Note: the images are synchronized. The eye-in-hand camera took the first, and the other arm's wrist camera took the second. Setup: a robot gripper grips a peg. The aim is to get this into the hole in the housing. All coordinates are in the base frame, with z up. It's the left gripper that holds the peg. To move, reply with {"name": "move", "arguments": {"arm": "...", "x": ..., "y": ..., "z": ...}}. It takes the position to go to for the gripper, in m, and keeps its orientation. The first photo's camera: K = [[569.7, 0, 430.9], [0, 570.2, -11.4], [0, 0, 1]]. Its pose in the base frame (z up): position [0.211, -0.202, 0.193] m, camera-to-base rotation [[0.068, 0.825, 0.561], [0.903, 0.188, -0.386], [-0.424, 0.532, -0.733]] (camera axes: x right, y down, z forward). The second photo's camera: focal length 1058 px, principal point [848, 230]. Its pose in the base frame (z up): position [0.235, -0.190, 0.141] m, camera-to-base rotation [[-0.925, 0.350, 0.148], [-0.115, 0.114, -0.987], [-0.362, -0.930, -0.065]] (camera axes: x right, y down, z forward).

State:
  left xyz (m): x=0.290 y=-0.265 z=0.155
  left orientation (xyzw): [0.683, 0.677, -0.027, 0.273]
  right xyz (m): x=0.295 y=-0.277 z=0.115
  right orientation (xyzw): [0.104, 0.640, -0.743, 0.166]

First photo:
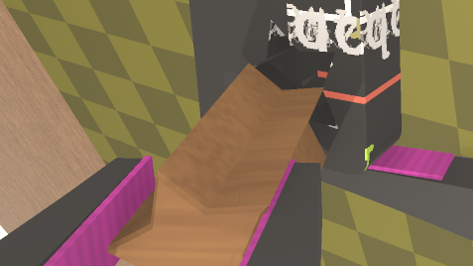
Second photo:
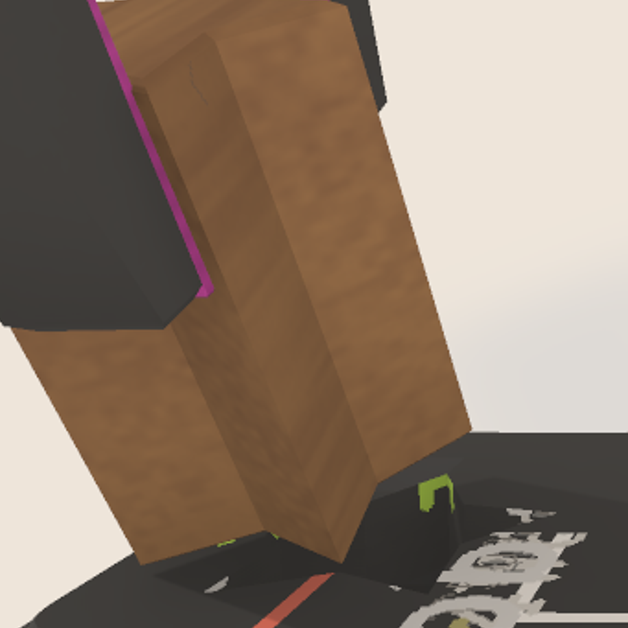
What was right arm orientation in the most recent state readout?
[0.104, 0.640, -0.743, 0.166]
